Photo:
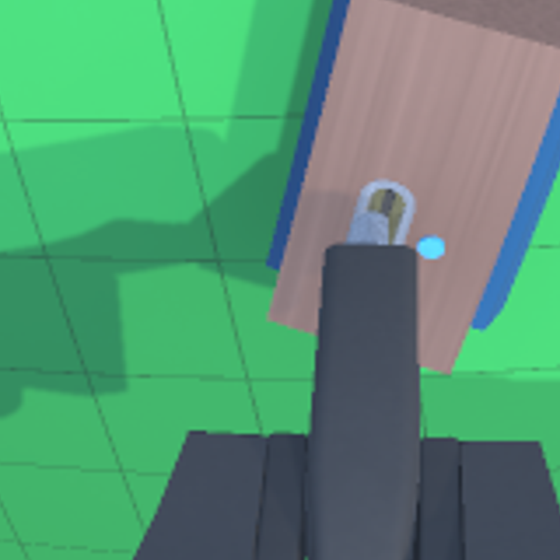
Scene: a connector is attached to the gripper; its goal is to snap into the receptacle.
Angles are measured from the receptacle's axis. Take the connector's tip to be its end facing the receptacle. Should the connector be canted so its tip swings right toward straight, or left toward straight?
Right
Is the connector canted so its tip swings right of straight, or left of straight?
Left
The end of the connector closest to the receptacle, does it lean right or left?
It leans left.
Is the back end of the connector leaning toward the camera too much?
Yes
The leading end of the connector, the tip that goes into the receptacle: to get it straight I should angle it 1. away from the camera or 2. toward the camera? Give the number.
2
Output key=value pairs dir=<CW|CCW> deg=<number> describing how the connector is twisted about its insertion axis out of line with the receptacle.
dir=CCW deg=11
